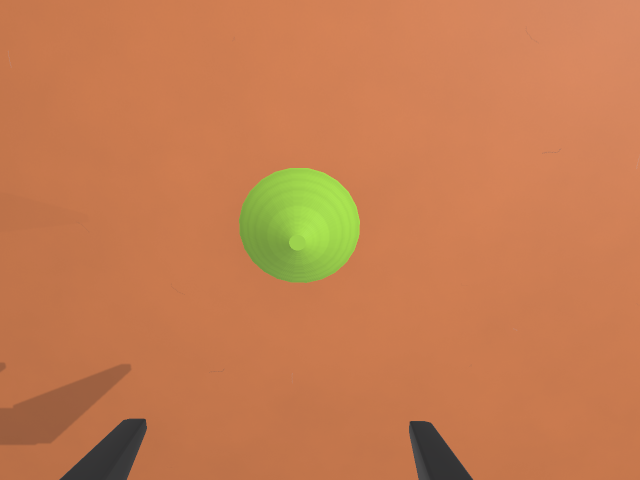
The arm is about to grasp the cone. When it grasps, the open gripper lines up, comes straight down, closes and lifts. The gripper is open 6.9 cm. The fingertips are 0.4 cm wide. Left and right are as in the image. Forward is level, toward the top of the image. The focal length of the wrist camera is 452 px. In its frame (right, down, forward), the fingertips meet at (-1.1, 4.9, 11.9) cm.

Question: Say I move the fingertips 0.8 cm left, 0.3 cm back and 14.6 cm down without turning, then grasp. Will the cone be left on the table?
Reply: Yes

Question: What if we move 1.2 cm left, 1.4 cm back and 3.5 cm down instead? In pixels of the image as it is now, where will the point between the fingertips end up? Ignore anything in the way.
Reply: (252, 385)
